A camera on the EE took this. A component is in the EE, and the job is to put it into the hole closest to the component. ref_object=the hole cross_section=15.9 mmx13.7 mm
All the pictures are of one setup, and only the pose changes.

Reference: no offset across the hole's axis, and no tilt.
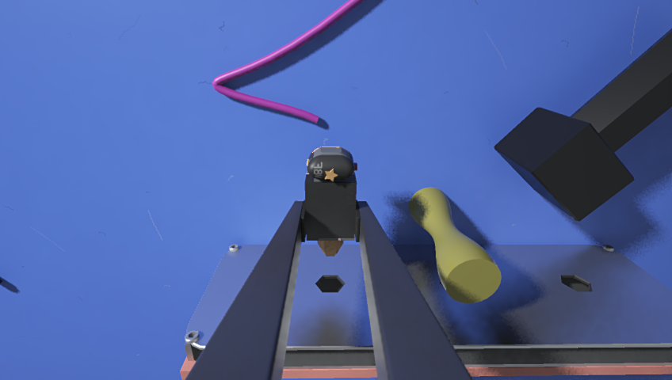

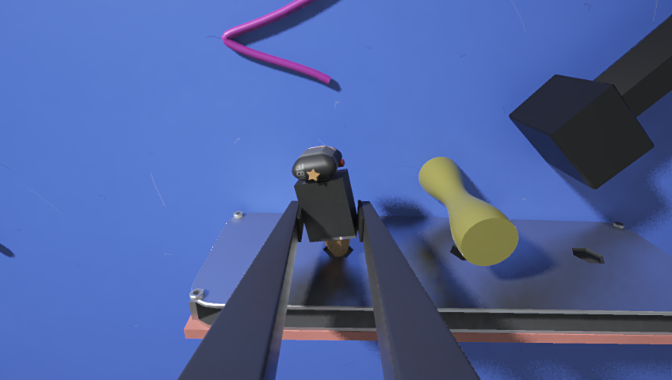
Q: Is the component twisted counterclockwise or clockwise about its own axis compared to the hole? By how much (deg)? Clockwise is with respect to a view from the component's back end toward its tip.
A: clockwise, 11 degrees
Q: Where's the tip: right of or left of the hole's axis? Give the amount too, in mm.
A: right, 1 mm
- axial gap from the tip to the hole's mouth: 1 mm

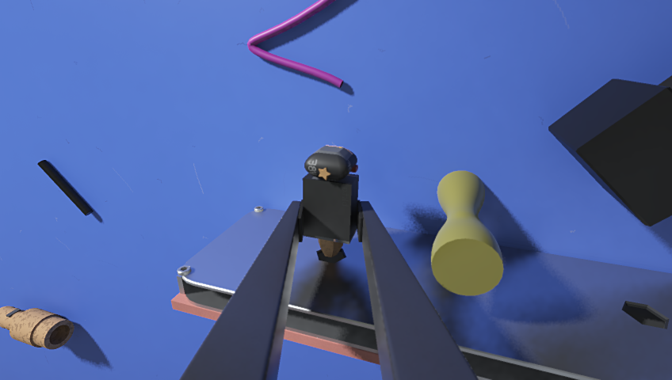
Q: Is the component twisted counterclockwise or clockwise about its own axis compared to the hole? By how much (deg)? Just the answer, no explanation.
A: 0 degrees
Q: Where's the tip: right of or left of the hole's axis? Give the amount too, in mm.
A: left, 1 mm
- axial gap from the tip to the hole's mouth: 0 mm

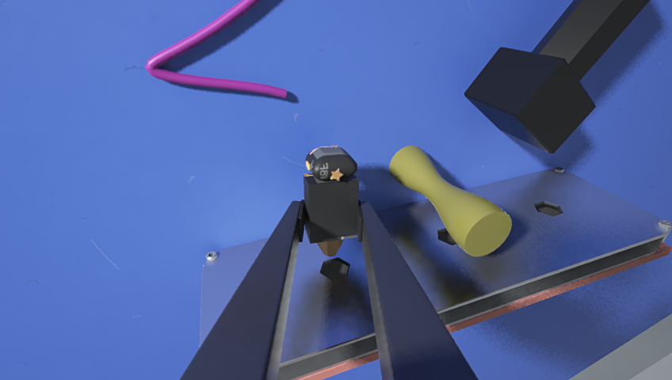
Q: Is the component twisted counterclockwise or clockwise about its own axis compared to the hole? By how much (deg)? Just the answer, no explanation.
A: clockwise, 3 degrees
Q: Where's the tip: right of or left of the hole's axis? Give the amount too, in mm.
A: left, 2 mm
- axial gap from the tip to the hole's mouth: 5 mm
